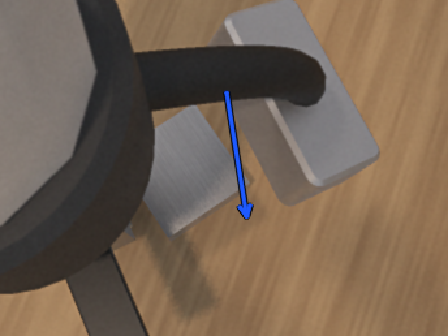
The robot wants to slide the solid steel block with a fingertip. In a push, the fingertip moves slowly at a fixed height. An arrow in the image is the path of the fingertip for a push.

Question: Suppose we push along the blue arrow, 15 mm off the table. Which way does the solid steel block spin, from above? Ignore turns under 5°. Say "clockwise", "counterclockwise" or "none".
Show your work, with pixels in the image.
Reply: The push goes from (226, 92) to (246, 216).
In the image, it goes mostly down.
The center of mass is at (182, 173).
The push's line passes right of the center of mass.
Pushing down, right of the center of mass, turns it clockwise.
Answer: clockwise
